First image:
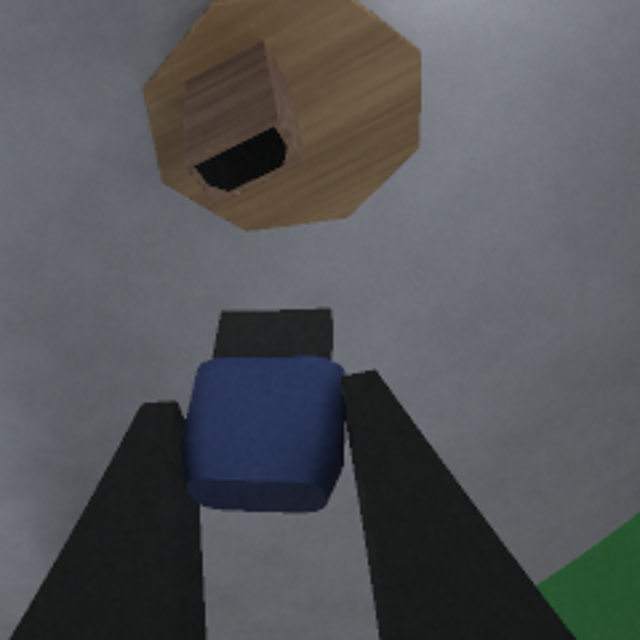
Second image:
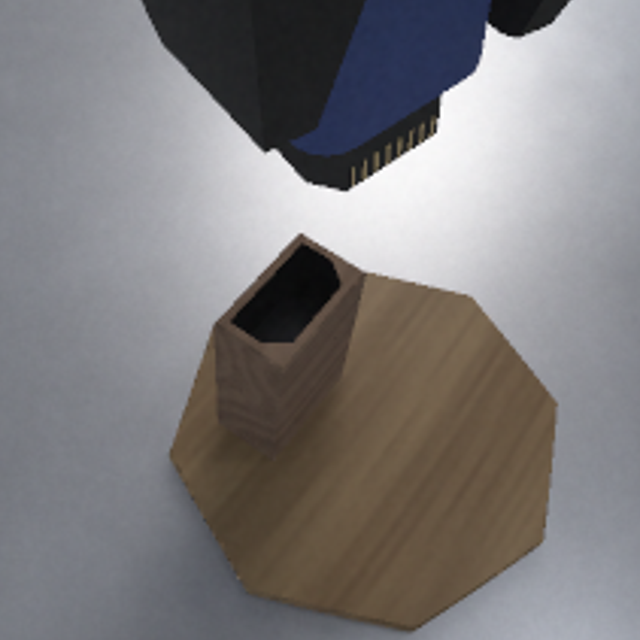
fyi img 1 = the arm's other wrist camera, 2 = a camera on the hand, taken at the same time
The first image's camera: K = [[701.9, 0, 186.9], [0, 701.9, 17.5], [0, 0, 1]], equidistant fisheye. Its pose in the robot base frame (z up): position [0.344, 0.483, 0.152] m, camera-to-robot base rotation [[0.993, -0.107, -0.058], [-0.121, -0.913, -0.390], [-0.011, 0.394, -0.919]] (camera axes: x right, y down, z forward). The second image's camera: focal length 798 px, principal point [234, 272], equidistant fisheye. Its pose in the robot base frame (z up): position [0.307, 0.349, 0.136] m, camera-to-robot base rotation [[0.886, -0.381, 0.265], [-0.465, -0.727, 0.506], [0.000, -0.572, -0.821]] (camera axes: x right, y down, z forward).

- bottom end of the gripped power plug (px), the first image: [279, 325]
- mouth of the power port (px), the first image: [244, 163]
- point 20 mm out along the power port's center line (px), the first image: [251, 228]
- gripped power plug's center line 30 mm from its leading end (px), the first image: [257, 492]
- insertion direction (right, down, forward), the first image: [0.01, -0.39, 0.92]
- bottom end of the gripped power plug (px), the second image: [367, 136]
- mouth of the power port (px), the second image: [292, 296]
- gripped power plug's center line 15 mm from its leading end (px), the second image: [368, 41]
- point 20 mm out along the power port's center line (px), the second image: [301, 210]
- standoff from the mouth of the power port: 38 mm
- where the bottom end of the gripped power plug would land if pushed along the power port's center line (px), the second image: [332, 322]
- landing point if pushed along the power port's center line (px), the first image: [261, 187]
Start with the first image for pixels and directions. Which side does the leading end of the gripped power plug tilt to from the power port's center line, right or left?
right
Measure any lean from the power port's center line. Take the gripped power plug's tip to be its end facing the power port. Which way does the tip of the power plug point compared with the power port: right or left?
Right
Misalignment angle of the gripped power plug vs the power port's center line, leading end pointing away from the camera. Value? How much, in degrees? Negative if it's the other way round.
-4
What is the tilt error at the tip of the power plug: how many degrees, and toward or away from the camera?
4° toward the camera
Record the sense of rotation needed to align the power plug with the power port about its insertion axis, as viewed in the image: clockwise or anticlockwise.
anticlockwise
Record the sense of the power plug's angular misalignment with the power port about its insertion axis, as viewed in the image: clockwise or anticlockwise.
clockwise
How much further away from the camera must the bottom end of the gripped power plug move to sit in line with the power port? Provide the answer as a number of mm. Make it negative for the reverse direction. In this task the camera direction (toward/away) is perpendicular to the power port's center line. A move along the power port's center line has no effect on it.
-7
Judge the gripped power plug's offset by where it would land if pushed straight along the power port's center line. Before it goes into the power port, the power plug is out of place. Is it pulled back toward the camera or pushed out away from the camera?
Pushed out
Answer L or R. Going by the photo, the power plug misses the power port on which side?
R
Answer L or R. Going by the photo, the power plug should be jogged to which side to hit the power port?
L
